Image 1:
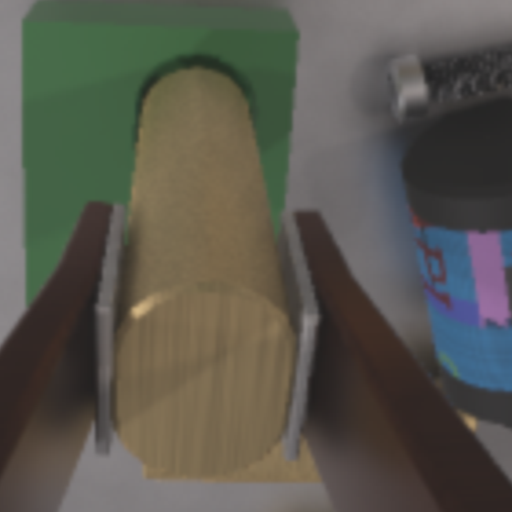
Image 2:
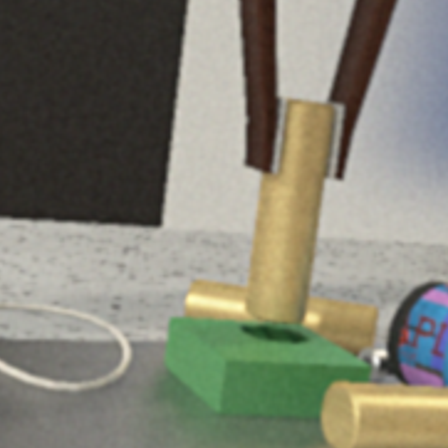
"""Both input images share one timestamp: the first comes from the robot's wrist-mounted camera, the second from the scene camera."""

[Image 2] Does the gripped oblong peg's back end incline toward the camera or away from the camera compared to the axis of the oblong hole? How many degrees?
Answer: 0 degrees

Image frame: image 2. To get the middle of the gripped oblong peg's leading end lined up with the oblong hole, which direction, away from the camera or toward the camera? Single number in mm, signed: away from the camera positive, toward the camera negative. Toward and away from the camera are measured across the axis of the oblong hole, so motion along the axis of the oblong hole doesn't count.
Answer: -0.7

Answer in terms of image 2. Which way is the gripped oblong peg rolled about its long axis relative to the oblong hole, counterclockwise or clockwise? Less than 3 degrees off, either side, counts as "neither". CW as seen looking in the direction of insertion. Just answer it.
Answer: neither

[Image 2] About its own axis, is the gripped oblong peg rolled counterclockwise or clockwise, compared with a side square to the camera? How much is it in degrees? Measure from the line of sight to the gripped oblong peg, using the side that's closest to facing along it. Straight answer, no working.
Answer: Counterclockwise, 22 degrees

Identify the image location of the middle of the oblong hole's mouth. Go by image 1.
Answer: [195, 129]

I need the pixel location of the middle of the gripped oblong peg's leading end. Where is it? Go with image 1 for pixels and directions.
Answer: [194, 136]

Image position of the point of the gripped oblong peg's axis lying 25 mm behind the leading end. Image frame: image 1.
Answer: [196, 183]

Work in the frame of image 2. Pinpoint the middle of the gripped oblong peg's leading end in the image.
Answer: [274, 316]

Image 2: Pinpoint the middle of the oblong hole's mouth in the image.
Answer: [273, 333]

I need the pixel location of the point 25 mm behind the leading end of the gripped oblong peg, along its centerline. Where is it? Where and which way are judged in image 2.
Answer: [282, 257]

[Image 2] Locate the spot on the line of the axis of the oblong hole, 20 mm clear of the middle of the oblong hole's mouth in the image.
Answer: [280, 286]

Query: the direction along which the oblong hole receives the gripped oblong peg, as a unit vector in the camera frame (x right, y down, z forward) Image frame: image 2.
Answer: [-0.12, 0.98, 0.17]

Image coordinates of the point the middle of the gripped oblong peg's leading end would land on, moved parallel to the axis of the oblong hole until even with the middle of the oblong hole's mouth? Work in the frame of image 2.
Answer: [272, 332]

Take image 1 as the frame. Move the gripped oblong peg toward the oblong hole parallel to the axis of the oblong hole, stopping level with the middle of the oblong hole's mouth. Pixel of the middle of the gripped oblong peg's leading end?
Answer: [193, 125]
